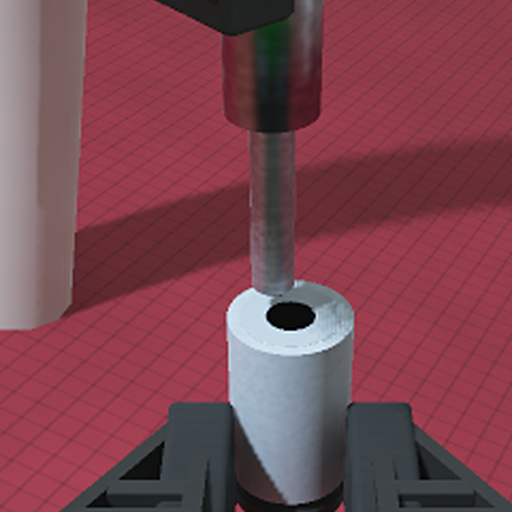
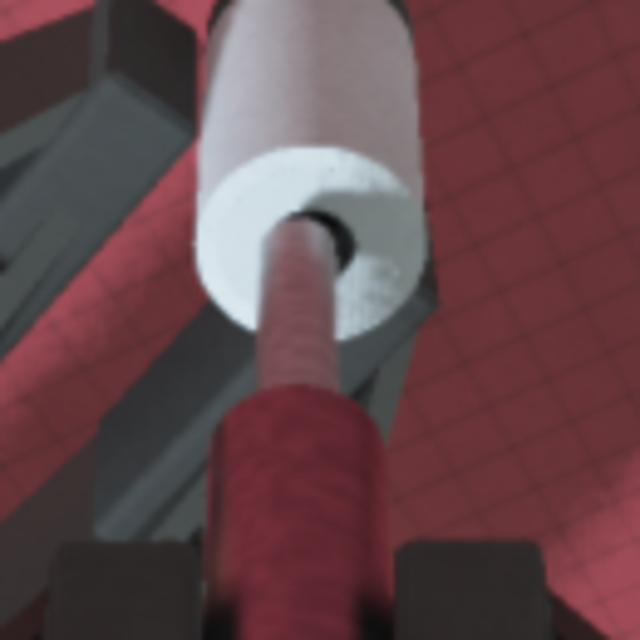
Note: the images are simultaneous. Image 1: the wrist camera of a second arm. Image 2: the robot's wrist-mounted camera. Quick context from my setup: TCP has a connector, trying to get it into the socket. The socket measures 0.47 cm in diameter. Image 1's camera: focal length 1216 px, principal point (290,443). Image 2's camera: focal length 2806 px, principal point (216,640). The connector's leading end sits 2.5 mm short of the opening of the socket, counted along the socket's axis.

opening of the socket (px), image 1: (290,316)
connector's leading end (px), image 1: (272,288)
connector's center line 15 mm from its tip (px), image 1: (272,142)
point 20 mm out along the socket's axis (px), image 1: (292,120)
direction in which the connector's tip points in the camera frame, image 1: [-0.01, 0.75, 0.67]
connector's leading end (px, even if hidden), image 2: (296,245)
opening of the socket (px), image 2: (310,247)
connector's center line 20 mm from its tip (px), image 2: (297,483)
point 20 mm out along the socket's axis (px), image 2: (312,479)
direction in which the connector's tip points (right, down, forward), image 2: [0.02, -0.65, 0.76]
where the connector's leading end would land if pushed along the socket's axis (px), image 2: (296,218)
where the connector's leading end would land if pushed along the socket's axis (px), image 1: (273,310)

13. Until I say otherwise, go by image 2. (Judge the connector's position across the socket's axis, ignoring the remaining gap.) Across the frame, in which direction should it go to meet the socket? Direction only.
right

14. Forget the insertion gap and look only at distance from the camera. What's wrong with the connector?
Too close to the camera.

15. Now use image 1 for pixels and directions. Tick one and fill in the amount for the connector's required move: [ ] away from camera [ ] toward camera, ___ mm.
Toward camera, 1 mm

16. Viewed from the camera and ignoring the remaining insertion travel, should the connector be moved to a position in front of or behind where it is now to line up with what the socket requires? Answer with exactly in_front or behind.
in_front

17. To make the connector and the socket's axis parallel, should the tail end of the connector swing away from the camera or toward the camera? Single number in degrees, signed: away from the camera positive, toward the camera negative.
0.0

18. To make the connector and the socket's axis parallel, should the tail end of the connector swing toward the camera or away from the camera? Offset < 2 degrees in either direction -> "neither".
neither
